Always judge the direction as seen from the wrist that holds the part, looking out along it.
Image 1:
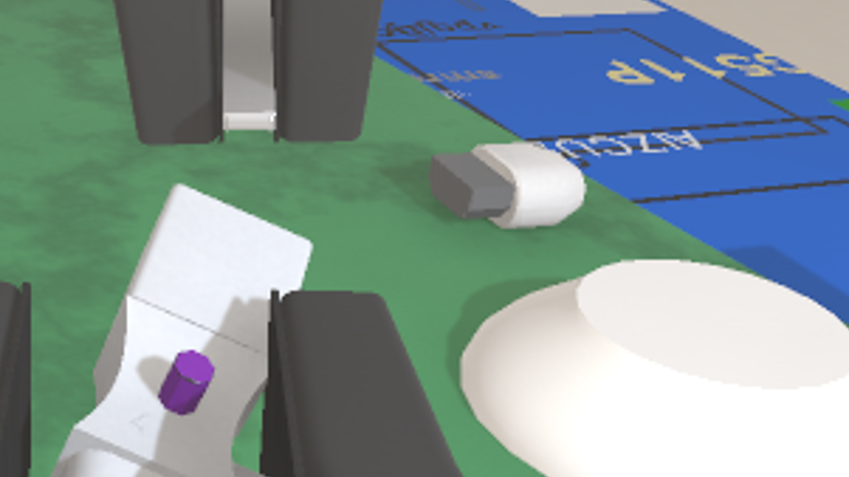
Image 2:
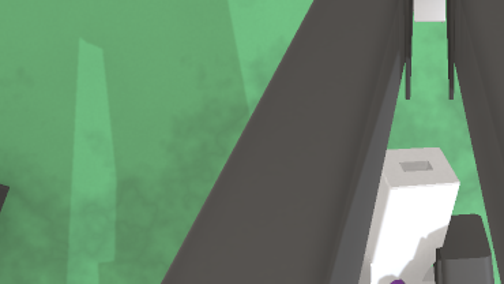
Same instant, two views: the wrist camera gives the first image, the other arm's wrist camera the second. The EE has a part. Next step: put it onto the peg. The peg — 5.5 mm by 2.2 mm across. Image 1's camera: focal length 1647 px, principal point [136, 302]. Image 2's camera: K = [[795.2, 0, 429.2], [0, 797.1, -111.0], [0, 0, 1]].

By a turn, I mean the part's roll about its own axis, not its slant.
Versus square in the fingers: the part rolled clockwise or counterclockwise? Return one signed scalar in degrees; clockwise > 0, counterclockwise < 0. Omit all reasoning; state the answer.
+18
